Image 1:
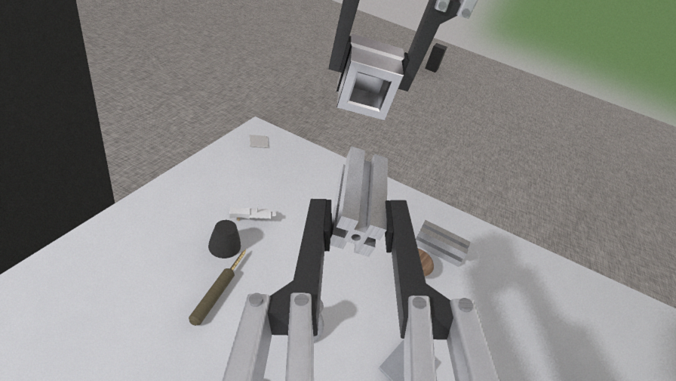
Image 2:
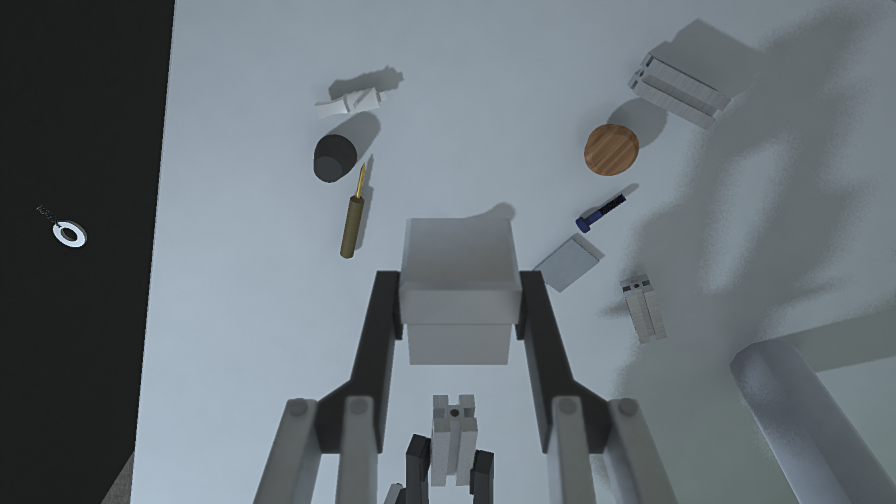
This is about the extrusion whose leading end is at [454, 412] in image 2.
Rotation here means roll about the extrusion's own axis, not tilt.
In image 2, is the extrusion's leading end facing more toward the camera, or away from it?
toward

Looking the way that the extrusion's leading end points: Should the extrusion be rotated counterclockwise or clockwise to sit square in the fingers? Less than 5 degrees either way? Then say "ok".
counterclockwise

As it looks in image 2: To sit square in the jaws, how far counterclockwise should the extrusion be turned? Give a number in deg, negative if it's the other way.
-18.8

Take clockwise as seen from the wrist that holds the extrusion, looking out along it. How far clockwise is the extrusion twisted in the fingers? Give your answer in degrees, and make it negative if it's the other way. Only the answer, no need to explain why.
18.8

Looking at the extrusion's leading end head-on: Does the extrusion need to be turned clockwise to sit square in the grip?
yes
